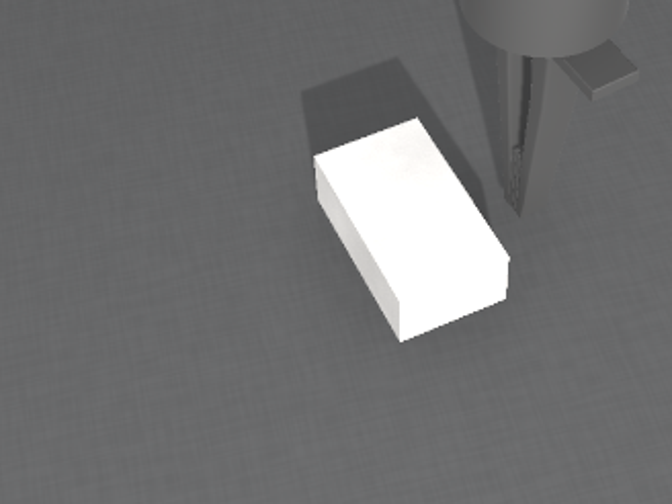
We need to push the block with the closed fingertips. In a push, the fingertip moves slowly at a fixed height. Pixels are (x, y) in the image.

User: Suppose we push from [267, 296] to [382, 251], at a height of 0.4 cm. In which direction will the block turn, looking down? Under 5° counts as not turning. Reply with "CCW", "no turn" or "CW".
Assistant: no turn
